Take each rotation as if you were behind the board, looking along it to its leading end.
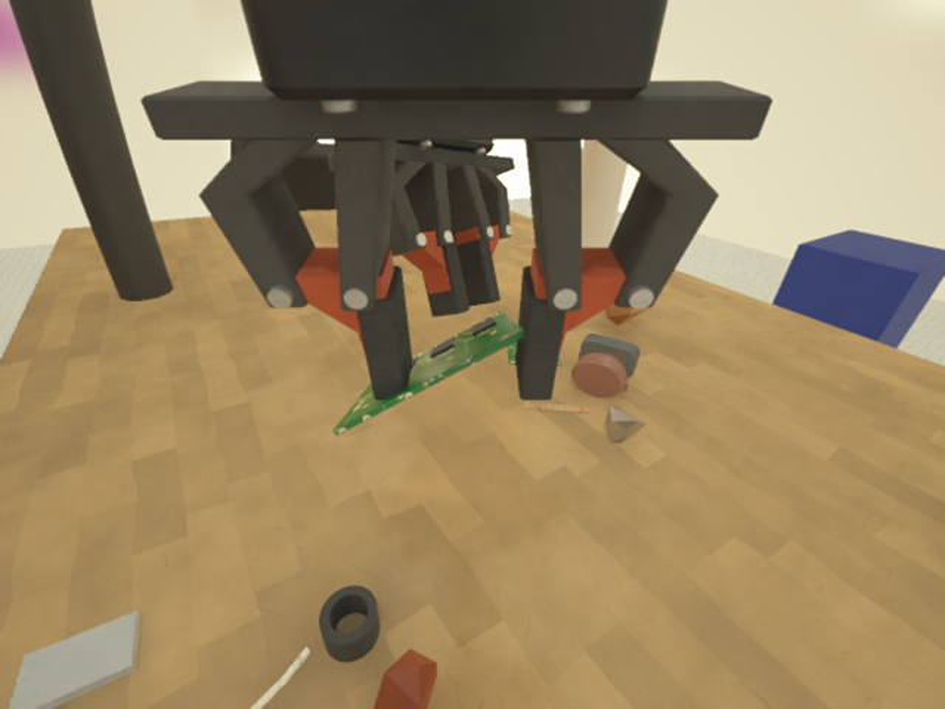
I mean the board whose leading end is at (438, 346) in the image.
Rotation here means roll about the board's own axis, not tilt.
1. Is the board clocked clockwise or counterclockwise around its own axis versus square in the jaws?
Counterclockwise
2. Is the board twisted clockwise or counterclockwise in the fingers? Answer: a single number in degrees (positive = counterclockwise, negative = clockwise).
28
